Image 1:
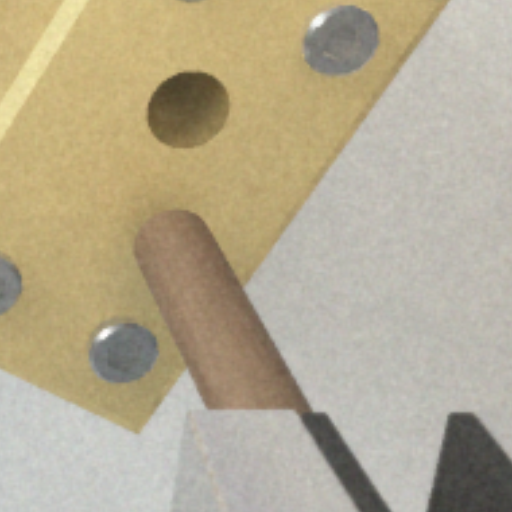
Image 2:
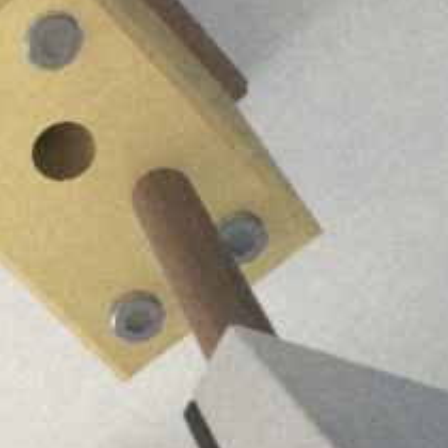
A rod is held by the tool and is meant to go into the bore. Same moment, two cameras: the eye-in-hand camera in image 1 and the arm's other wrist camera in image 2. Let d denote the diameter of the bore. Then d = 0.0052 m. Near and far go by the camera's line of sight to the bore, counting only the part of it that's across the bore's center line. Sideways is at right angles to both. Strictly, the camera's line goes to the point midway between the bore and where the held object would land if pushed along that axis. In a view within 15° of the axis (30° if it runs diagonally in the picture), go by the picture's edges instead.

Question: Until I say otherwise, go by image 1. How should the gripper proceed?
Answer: Move the rod 4.9 mm right and 6.8 mm towards the camera. Then push it straight in.
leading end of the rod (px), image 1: [172, 245]
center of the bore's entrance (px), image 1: [188, 110]
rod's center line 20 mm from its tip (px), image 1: [247, 388]
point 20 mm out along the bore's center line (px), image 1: [266, 235]
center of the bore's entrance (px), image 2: [63, 151]
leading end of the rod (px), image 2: [161, 195]
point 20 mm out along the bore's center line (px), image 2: [111, 265]
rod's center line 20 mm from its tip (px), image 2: [224, 316]
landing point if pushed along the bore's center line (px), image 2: [156, 185]
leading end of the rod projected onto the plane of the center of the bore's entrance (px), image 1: [166, 232]
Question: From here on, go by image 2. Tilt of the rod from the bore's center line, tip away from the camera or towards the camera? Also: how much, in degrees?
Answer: 0°
